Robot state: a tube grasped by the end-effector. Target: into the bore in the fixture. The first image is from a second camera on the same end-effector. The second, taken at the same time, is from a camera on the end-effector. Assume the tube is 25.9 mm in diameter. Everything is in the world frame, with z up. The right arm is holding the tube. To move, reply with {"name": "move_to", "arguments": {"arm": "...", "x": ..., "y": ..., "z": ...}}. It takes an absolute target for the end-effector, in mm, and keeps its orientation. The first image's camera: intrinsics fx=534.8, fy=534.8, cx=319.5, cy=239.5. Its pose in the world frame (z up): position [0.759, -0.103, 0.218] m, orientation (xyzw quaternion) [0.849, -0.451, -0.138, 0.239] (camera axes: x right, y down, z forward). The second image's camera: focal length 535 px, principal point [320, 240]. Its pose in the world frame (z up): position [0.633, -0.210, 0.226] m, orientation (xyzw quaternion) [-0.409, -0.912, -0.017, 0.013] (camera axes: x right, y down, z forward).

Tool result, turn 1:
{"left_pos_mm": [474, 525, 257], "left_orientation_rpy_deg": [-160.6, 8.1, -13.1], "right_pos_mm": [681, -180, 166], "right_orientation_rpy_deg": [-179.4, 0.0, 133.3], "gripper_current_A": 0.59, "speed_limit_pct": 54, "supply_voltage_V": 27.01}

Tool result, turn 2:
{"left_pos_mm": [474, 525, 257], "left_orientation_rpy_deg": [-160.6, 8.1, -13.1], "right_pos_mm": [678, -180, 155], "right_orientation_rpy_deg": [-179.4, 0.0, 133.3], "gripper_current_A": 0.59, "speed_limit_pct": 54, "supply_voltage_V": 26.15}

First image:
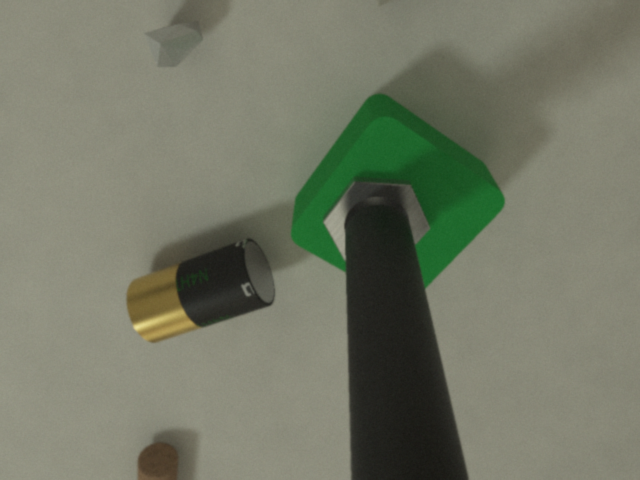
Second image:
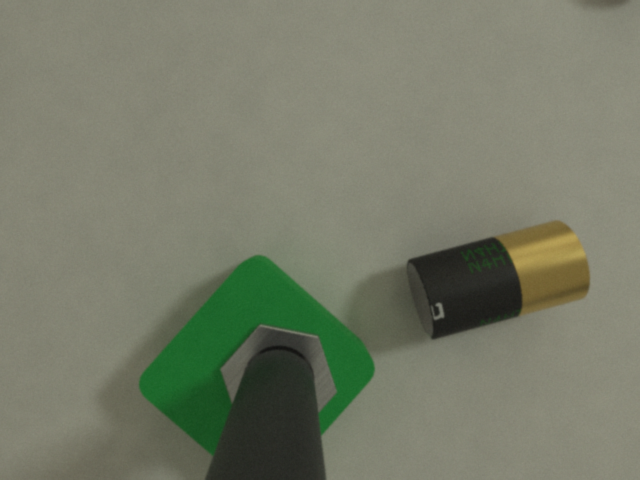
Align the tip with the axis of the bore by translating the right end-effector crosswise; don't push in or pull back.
{"name": "move_to", "arguments": {"arm": "right", "x": 678, "y": -180, "z": 155}}
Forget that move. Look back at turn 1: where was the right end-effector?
[681, -180, 166]
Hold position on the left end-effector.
{"name": "move_to", "arguments": {"arm": "left", "x": 474, "y": 525, "z": 257}}
